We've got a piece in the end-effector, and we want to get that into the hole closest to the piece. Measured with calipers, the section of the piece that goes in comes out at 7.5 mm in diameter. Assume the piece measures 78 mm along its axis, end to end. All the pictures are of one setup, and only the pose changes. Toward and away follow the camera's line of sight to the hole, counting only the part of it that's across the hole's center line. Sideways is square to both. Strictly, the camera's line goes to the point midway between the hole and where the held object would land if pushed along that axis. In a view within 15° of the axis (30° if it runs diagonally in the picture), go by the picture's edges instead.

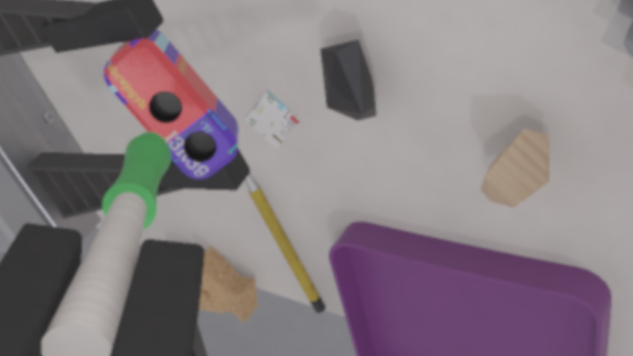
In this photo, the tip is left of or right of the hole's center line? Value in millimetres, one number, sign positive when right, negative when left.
0.0
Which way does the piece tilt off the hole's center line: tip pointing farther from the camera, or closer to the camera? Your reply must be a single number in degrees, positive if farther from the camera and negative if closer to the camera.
0.0
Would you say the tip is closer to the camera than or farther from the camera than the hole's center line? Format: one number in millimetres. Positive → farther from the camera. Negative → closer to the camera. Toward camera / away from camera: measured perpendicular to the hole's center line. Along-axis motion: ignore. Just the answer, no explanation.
0.0
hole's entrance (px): [165, 107]
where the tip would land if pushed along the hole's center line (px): [165, 107]

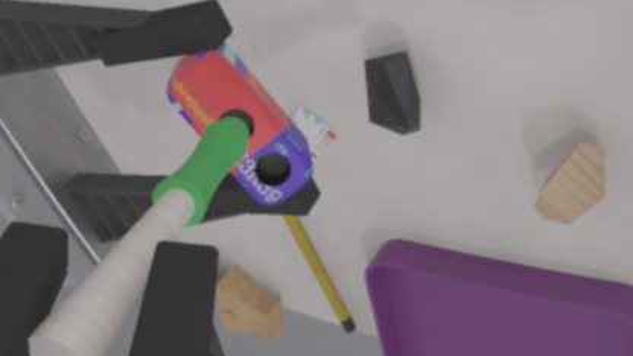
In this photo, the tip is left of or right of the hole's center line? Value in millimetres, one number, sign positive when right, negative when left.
-0.4
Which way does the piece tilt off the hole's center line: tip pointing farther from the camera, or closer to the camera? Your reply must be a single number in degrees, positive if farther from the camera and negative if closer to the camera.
-7.5
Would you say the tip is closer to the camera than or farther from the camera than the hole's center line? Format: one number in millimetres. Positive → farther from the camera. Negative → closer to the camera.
-3.1
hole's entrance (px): [235, 126]
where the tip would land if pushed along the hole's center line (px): [234, 113]

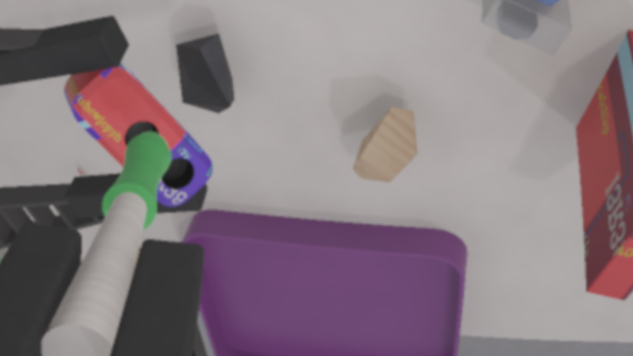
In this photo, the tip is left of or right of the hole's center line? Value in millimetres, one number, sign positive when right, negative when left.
-1.2
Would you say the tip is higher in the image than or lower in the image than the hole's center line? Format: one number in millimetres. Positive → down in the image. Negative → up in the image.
-3.7
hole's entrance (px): [142, 137]
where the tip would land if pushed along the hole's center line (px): [136, 123]
